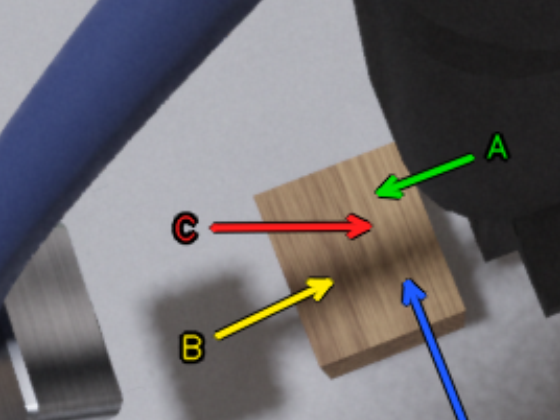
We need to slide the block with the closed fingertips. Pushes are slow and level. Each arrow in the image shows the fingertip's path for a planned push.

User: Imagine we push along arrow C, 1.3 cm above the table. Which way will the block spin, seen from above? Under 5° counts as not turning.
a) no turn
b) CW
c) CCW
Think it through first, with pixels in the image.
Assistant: The push goes from [214, 227] to [367, 226].
In the image, it goes mostly right.
The center of mass is at [363, 264].
The push's line passes above the center of mass.
Pushing right, above the center of mass, turns it clockwise.
Answer: b
